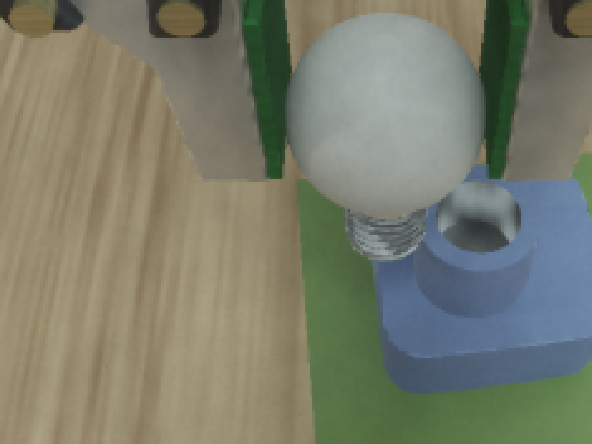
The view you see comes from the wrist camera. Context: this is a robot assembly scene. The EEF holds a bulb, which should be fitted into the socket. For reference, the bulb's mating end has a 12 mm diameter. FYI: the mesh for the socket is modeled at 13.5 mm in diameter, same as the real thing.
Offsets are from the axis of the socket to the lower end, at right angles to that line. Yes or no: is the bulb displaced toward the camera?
Yes
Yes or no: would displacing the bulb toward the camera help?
No
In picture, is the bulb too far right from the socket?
No
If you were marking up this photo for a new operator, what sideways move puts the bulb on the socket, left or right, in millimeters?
Right, 14.0 mm
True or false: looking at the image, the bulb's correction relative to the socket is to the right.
True
